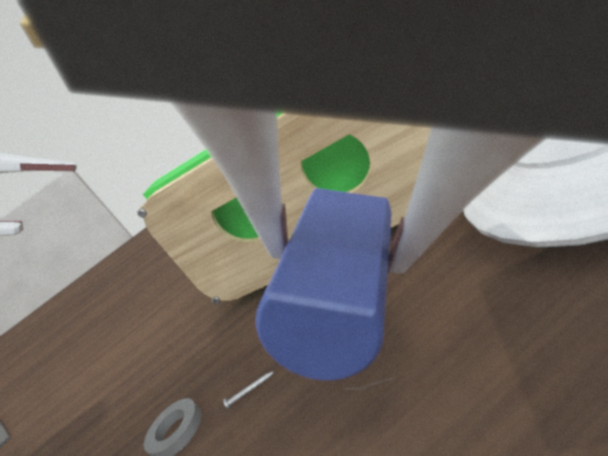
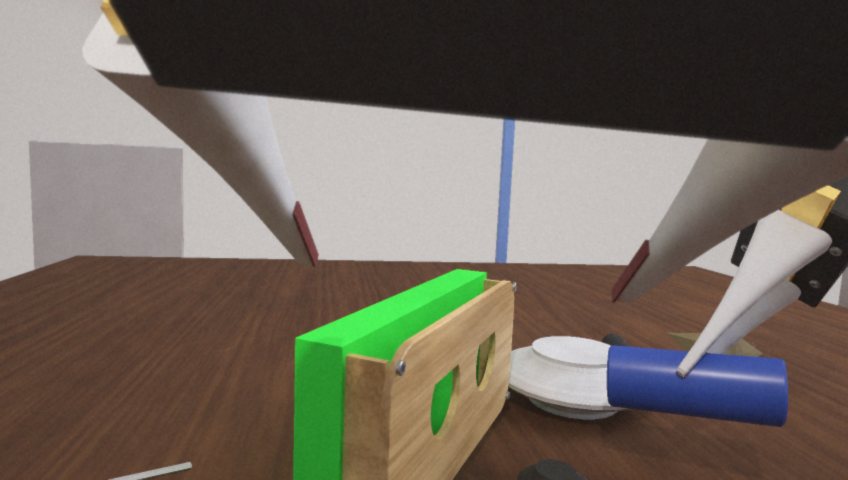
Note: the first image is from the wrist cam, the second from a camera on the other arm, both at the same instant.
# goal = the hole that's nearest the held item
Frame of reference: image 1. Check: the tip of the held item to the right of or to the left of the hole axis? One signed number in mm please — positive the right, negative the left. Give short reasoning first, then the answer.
Leading end at (348, 214), hole at (335, 164)
Gap along the axis ≈ 61.1 mm
Pushed straight in, it lands at (353, 155)
Its miss has a component of 17.1 px to the right
Scale that way ≈ 2.03 px/mm
Offset = 17.1 / 2.03 = 8.4 mm
Final answer: 8.4
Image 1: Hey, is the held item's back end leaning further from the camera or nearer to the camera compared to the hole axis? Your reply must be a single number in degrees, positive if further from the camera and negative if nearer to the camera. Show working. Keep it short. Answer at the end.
If it were straight, the held item would be seen about 28° from end-on
It's seen about 25° from end-on
Its back end leans 28 - 25 = 3° nearer to the camera, so its leading end points further from the camera
Final answer: -3
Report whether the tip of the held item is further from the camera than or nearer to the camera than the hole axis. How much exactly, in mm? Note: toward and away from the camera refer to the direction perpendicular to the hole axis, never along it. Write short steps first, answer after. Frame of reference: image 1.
Image 1: leading end at (348, 214), hole at (335, 164)
Image 2: leading end at (610, 372), hole at (486, 357)
Let g be the gap along the axis, d the offset away from image 1's camera, and s the offset to the right in image 1
s ≈ 8.4 mm
In image 1 it looks 17.6 mm out along the axis: 0.39 g + 0.92 d - 0.04 s = 17.6
In image 2 it looks 61.6 mm out along the axis: 0.97 g - 0.08 d + 0.24 s = 61.6
Solving: g = 60.9 mm, d = -6.3 mm
Final answer: 6.3 mm nearer
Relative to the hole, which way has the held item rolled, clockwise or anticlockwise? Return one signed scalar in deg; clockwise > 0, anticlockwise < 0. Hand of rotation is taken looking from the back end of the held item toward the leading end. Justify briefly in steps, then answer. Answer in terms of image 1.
Across its leading end, its midline runs from (309, 208) to (387, 219)
Matched to the hole, that would run from (315, 229) to (383, 197)
So it's rolled about 36° clockwise
Final answer: 36
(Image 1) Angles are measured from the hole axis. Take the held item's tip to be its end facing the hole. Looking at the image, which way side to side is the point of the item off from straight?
Right
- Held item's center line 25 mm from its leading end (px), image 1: (340, 244)
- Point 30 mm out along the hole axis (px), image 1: (330, 190)
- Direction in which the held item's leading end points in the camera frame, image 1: [0.19, -0.44, 0.88]
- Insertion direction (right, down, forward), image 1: [0.12, -0.50, 0.86]
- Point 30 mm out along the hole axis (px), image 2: (543, 367)
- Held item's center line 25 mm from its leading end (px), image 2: (664, 377)
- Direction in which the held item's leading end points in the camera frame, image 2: [-0.91, 0.00, 0.42]
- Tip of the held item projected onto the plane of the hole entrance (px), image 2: (491, 352)
